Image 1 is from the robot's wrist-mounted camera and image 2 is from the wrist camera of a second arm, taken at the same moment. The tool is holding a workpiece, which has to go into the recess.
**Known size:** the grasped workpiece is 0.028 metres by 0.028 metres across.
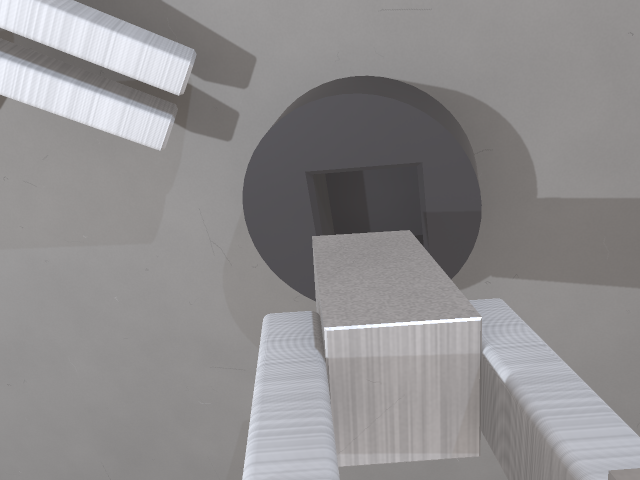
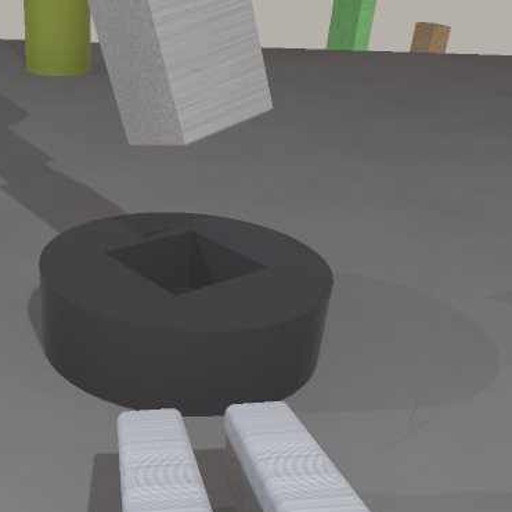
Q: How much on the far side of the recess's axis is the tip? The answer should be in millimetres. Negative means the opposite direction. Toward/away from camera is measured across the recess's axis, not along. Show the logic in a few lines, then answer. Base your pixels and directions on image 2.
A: Image 2: tip at (198, 128), recess at (185, 254)
Image 1: tip at (362, 279), recess at (369, 220)
Let g be the gap along the axis, d the offset away from image 2's camera, and s the offset to the right in image 2
s ≈ 0.8 mm
In image 2 it looks 33.3 mm out along the axis: 0.92 g + 0.38 d = 33.3
In image 1 it looks 2.1 mm across the axis (right is positive): 0.92 d - 0.39 s = 2.1
Solving: g = 35.1 mm, d = 2.6 mm
Answer: +2.6

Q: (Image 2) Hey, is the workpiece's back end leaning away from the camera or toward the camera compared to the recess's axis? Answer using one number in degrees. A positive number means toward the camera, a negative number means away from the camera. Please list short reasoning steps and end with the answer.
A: If it were straight, the workpiece would be seen about 78° from end-on
It's seen about 81° from end-on
Its back end leans 81 - 78 = 3° away from the camera, so its tip points toward the camera
Answer: -3

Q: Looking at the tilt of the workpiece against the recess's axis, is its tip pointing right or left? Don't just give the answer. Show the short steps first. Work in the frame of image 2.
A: Tip at (198, 128)
30 mm back along its center line: (169, 8)
If it were straight, that would be at (208, 3)
The difference has a component of 39.3 px left
At about 4.08 px/mm, that's 39.3 / 4.08 = 9.6 mm
Its back end leans asin(9.6 / 30) = 19° that way, so its tip points right
Answer: right

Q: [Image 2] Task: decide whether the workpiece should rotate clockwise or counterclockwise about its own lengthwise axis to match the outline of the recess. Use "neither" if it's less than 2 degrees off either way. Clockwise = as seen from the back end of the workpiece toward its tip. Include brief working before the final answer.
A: Across its tip, its midline runs from (156, 145) to (238, 112)
Matched to the recess, that would run from (159, 145) to (235, 112)
So it's rolled about 5° clockwise
Answer: counterclockwise
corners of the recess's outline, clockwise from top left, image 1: (311, 176), (416, 168), (424, 262), (326, 266)
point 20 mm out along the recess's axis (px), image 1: (362, 248)
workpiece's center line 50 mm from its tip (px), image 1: (388, 350)
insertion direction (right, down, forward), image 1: [0.17, -0.46, 0.87]
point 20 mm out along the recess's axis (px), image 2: (190, 186)
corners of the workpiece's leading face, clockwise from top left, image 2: (131, 145), (209, 114), (270, 110), (185, 145)
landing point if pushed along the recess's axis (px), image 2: (188, 251)
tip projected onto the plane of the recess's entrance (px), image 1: (374, 226)
